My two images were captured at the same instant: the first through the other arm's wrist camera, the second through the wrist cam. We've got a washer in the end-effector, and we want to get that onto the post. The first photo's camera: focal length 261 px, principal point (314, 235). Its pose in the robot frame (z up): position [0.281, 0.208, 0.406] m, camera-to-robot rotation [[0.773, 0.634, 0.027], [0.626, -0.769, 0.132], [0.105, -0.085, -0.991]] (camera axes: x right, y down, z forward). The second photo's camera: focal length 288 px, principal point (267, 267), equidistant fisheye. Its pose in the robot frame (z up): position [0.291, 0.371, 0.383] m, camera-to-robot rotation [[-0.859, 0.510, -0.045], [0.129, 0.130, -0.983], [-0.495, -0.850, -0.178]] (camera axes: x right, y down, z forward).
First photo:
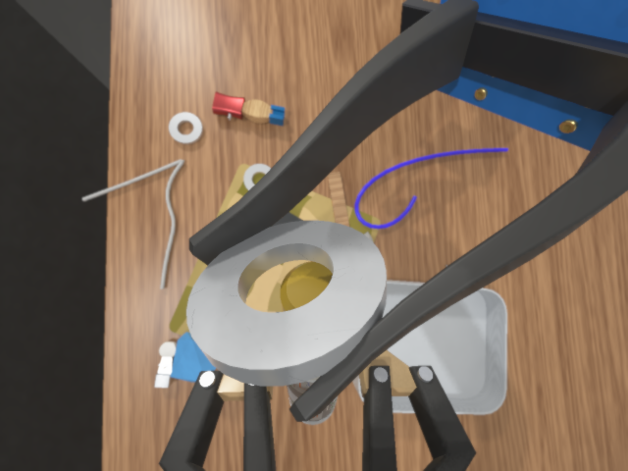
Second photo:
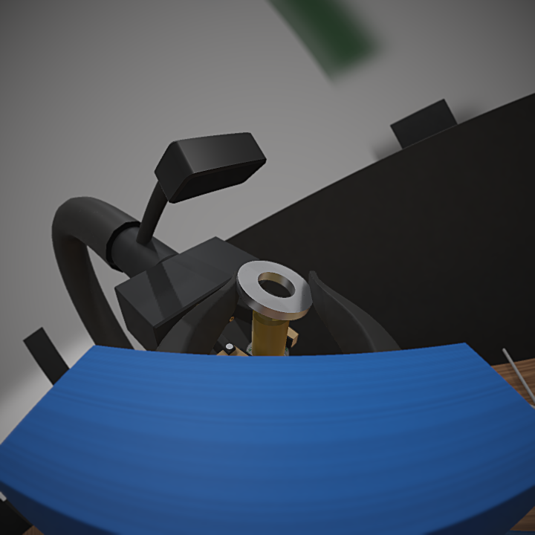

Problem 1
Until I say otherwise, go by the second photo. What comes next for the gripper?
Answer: Swing the washer's back end 16° left and 2° toward the camera, pivoting on its leading end. Shift the washer 9 mm toward the camera. Then guide it straight on.
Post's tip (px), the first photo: (318, 286)
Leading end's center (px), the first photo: (291, 290)
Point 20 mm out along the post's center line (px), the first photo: (320, 240)
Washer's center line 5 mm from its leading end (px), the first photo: (286, 276)
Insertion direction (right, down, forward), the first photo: [-0.02, 0.69, 0.72]
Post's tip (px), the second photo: (271, 310)
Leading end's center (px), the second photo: (273, 292)
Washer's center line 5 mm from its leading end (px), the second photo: (276, 285)
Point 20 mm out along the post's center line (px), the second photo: (274, 283)
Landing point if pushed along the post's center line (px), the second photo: (272, 300)
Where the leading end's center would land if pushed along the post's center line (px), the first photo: (292, 303)
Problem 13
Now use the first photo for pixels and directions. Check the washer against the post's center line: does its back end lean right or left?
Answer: Left
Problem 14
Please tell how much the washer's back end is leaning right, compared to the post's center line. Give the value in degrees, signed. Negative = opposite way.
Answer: -10
